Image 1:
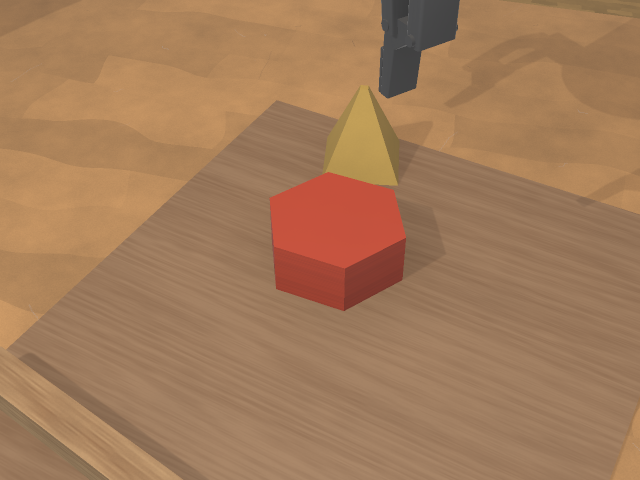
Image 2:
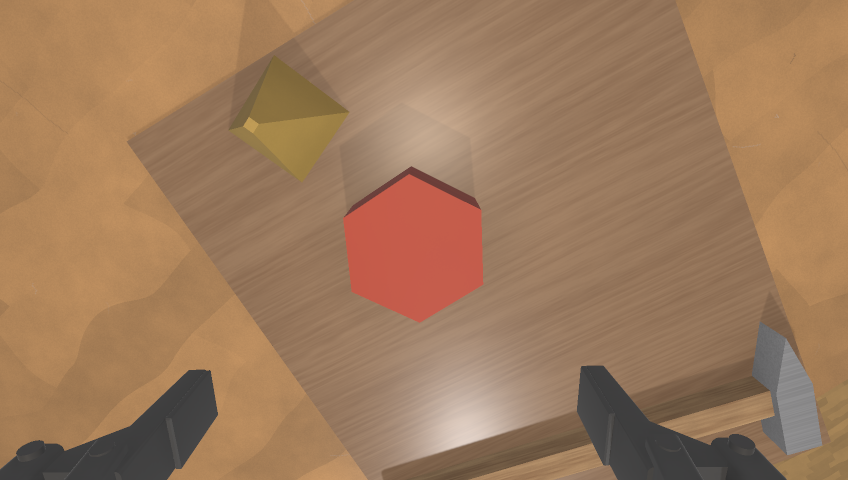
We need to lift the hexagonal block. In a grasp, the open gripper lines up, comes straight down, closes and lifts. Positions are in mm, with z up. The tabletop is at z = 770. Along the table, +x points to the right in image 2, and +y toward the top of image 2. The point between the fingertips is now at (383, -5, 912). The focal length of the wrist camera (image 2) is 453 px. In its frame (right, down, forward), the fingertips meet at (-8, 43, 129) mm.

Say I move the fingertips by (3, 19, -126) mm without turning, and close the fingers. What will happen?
It's held firmly, and lifts cleanly.
